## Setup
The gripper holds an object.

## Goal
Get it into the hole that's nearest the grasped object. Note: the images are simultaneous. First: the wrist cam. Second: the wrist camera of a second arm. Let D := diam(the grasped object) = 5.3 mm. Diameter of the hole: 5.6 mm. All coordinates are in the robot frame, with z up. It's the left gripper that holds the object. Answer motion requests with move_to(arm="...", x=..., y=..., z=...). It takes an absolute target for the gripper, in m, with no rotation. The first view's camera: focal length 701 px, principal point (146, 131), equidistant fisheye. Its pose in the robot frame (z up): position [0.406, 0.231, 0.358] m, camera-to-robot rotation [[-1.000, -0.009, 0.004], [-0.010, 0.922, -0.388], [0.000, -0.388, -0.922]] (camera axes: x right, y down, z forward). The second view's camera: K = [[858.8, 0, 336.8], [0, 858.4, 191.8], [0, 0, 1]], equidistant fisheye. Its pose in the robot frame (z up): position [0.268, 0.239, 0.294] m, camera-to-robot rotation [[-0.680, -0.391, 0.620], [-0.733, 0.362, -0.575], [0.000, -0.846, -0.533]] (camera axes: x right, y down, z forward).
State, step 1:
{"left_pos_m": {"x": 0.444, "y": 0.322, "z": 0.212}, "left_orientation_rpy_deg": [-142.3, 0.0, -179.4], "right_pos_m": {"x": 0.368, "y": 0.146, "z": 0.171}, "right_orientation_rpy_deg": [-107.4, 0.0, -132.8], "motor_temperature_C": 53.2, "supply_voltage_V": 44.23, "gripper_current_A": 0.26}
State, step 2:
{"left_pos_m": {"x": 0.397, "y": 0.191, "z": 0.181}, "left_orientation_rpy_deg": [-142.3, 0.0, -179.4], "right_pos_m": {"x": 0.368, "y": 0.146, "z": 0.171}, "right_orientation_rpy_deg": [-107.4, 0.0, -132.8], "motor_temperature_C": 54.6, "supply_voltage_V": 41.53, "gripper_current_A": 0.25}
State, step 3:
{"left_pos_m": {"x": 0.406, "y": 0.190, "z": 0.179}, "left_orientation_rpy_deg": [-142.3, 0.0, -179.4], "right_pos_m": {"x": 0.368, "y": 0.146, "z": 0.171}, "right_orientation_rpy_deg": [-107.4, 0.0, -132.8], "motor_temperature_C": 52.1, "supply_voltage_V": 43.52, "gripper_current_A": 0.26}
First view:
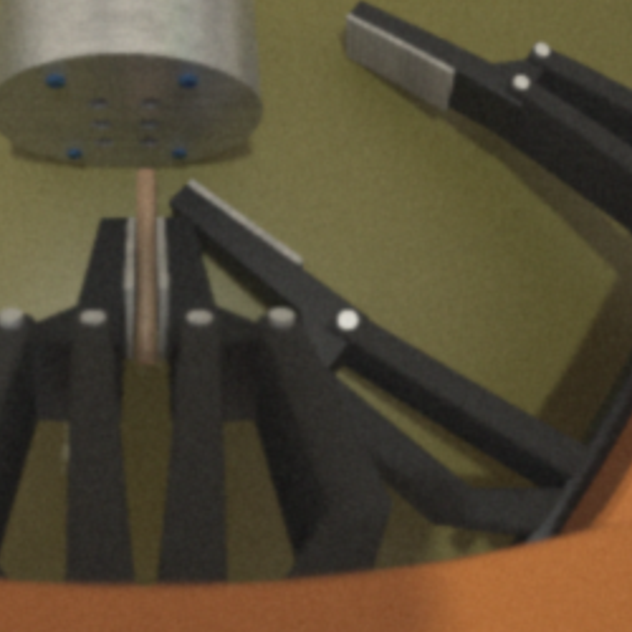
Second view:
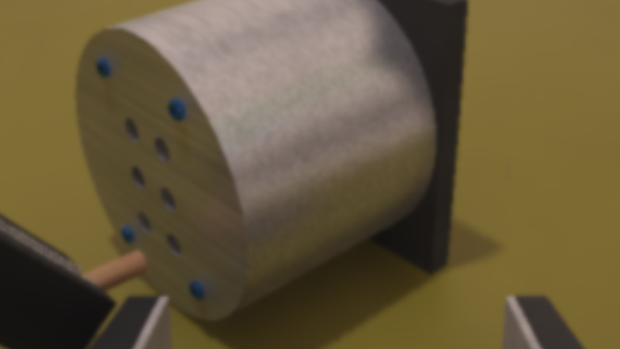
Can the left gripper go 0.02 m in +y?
move_to(arm="left", x=0.406, y=0.210, z=0.179)

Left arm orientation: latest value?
[-142.3, 0.0, -179.4]
